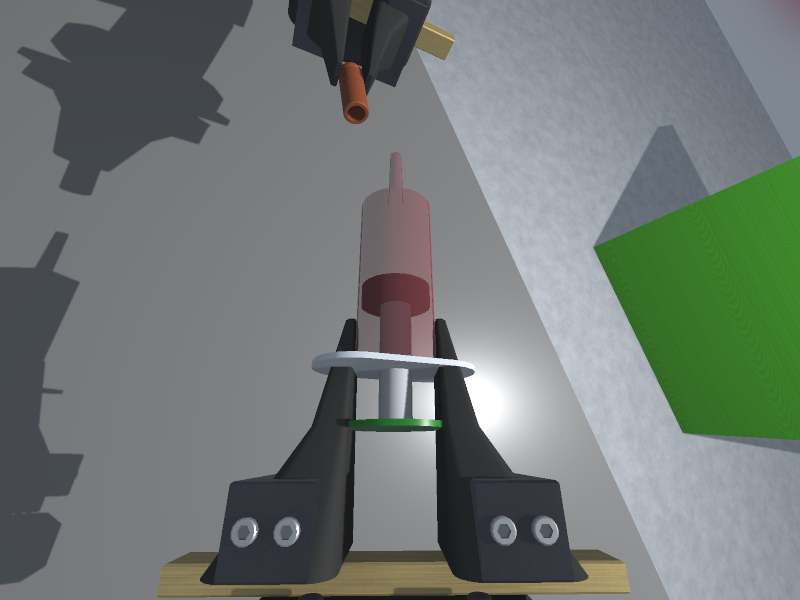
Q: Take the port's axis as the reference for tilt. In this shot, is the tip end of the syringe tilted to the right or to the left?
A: It's tilted to the right.
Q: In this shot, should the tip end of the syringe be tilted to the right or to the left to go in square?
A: It should be tilted to the left.
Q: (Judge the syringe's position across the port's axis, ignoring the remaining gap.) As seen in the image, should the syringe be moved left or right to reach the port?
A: Left
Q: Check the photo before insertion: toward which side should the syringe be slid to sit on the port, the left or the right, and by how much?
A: The left, 12 mm
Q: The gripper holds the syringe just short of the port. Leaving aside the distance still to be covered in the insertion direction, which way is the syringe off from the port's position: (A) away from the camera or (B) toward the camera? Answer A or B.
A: B
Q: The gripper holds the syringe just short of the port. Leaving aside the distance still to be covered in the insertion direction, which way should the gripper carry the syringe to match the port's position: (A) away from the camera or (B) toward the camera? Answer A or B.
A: A
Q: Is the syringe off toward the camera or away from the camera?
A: toward the camera
